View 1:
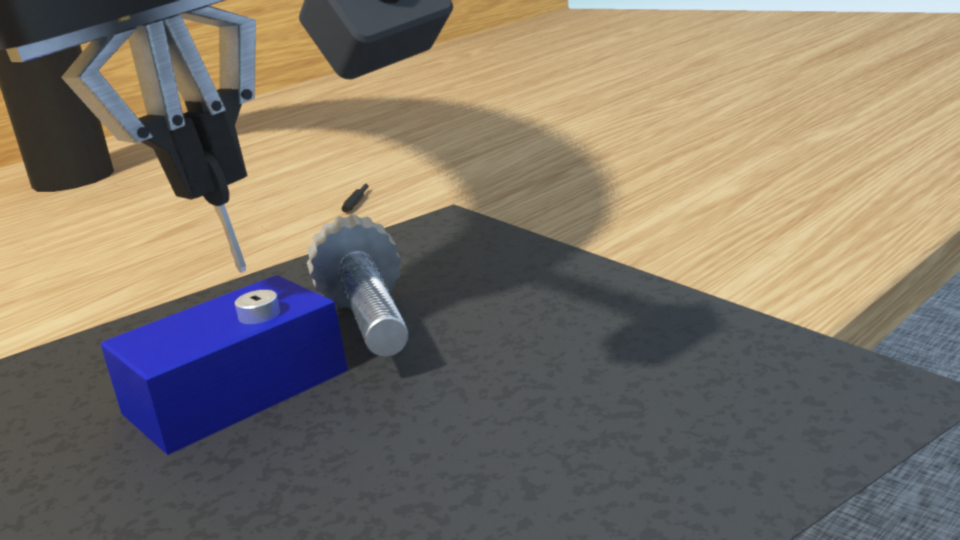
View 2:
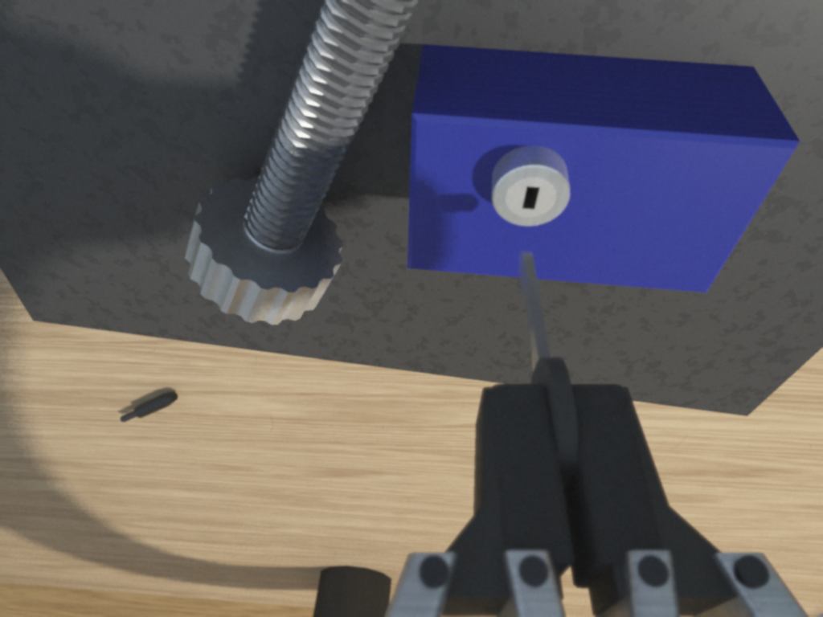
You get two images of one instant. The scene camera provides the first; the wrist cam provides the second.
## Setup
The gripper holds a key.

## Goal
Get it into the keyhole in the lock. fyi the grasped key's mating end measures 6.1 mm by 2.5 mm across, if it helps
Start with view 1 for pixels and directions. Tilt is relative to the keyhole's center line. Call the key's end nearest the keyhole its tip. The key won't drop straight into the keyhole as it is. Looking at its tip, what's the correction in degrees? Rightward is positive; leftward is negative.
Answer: -6°

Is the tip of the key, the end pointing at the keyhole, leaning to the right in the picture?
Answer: Yes

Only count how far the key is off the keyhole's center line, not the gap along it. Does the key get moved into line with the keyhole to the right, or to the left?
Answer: right

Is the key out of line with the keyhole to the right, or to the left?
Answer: left

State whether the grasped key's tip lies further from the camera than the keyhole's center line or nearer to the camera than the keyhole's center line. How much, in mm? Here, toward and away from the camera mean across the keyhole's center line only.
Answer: 8 mm further

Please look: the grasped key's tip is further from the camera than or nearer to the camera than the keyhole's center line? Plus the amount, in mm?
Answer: 8 mm further
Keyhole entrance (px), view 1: x=255, y=298
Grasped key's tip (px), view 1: x=242, y=271
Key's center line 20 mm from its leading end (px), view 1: x=228, y=230
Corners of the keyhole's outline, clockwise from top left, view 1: x=249, y=297, x=255, y=295, x=262, y=298, x=256, y=301
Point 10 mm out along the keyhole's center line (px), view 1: x=251, y=277
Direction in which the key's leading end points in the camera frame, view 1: [0.23, 0.90, 0.38]
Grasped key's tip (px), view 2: x=524, y=253
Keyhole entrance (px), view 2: x=530, y=198
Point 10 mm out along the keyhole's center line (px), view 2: x=532, y=225
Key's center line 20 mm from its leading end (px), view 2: x=534, y=320
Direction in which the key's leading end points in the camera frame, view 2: [0.00, -0.80, 0.60]
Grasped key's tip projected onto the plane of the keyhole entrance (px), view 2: x=522, y=224
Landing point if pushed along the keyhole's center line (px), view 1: x=247, y=293

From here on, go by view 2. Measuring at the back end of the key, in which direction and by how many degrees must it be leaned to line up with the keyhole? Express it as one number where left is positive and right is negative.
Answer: +4°

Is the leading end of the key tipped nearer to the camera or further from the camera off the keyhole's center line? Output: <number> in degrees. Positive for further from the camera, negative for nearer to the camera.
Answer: -5

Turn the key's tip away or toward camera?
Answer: away
